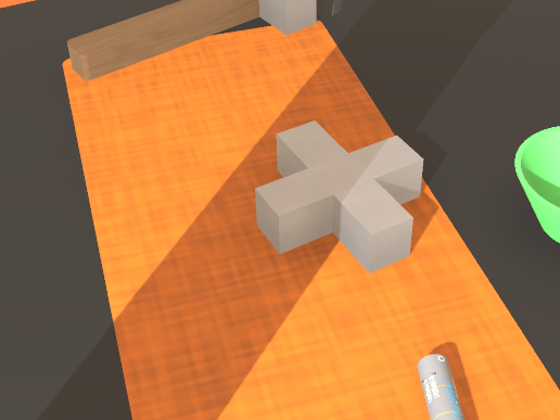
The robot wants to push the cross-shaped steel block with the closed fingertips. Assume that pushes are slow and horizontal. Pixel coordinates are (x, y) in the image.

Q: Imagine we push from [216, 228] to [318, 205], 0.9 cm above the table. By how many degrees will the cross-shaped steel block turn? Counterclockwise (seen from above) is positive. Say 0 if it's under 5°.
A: 0
